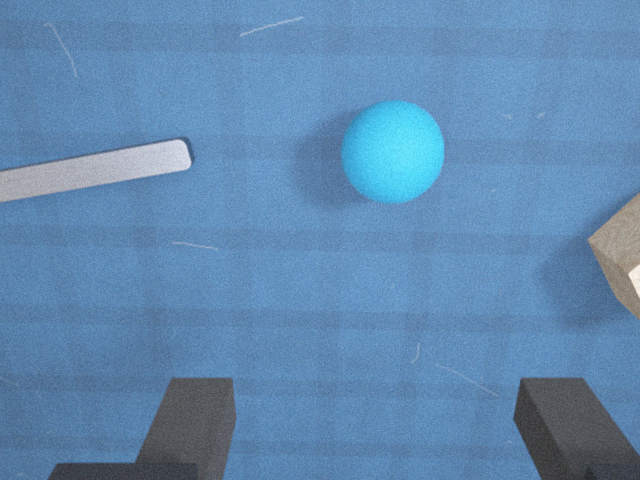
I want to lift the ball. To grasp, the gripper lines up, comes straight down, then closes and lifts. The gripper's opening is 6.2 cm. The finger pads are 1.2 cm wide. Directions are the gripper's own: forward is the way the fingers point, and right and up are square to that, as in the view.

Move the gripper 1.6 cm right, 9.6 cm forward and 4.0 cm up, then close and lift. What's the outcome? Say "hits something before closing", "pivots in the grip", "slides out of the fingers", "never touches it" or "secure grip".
never touches it

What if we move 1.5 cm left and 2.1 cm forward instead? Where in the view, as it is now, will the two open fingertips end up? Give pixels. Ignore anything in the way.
(193, 340) and (430, 339)

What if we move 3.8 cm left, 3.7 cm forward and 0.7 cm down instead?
(132, 329) and (340, 329)

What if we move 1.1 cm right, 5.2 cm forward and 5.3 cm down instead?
(301, 412) and (473, 412)

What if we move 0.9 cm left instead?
(196, 396) and (476, 396)

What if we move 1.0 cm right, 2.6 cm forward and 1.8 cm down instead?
(290, 382) and (509, 382)

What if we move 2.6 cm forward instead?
(251, 330) and (482, 329)
